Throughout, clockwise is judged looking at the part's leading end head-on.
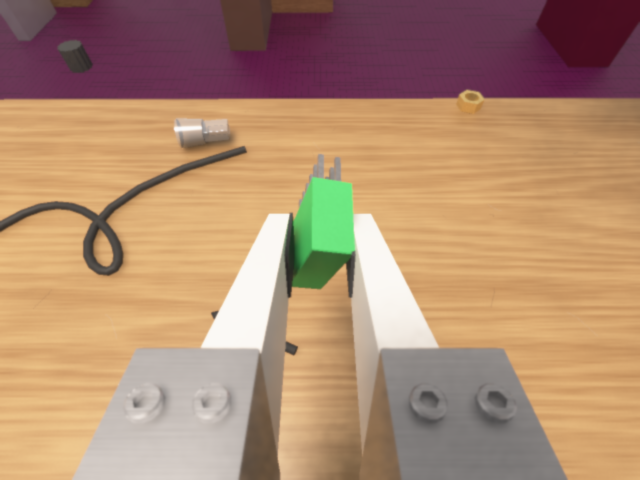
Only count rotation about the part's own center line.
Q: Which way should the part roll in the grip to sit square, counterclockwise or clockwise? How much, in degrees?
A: 15° clockwise
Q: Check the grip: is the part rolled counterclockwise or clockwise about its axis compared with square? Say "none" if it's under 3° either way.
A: counterclockwise
